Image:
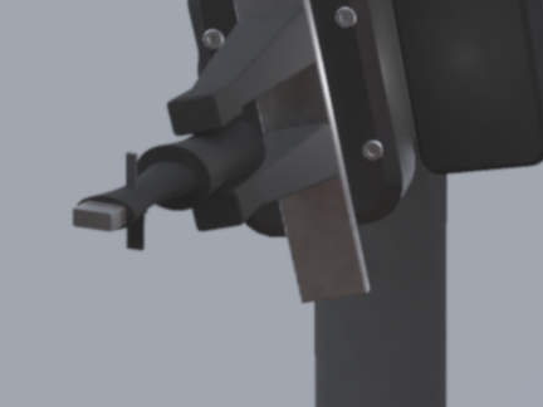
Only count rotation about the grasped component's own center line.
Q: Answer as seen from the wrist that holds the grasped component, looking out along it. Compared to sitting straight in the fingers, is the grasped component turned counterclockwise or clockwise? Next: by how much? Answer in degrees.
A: 16° counterclockwise
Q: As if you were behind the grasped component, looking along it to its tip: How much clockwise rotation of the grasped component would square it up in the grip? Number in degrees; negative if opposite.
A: 16
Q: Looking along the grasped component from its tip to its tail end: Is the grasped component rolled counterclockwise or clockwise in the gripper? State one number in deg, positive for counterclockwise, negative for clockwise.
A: -16
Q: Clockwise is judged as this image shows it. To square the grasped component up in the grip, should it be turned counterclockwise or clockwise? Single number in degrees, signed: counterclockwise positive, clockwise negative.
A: 16
